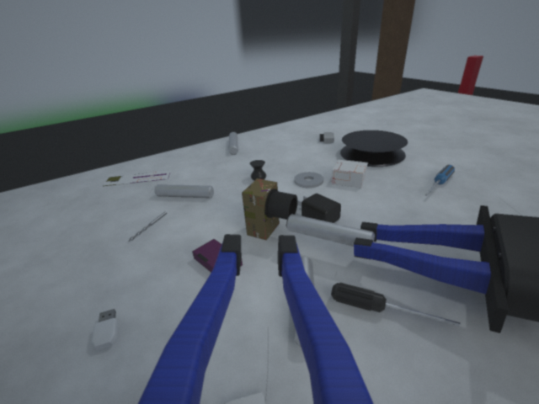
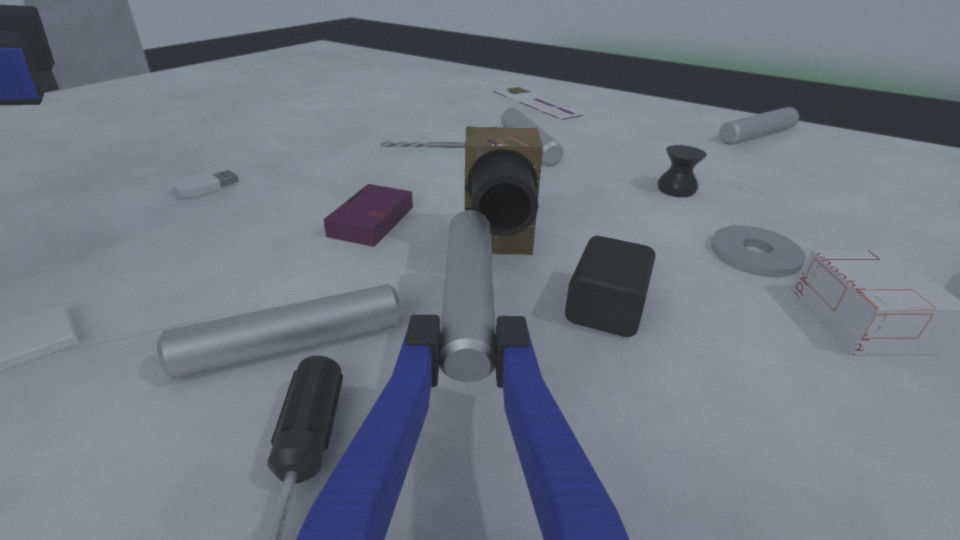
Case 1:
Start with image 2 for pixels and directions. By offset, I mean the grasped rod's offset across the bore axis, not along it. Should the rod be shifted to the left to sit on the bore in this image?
No
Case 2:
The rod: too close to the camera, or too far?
Too far
